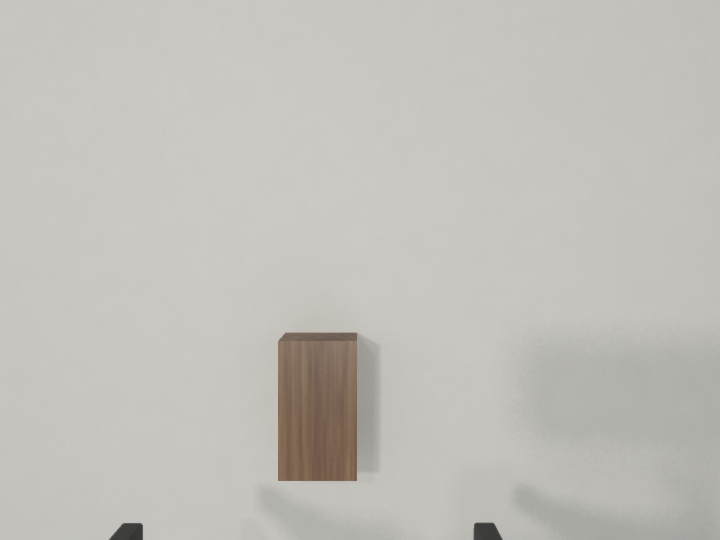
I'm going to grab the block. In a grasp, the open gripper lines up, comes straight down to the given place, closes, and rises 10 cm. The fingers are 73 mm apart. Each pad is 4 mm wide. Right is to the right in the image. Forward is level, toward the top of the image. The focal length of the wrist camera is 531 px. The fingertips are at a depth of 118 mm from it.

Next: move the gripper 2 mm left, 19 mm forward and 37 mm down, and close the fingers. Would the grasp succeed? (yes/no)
yes
